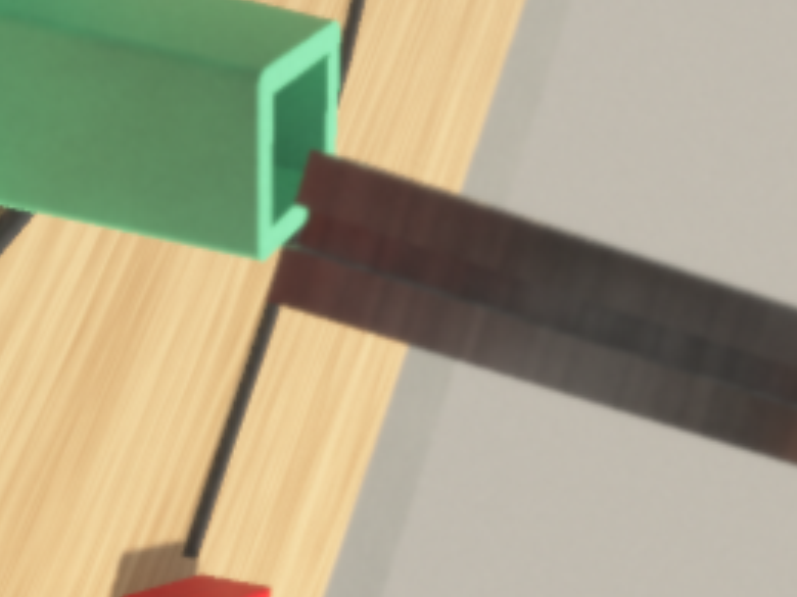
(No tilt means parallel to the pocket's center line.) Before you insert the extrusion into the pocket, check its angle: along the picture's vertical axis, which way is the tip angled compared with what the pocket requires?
Up
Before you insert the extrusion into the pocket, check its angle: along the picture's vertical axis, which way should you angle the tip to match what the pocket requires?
Down
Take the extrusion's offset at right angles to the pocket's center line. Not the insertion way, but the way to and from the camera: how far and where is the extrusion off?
12.3 mm too close to the camera
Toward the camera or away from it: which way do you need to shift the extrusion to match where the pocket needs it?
Away
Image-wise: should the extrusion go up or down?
Up
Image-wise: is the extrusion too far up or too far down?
Too far down
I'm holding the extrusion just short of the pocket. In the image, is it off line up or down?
down
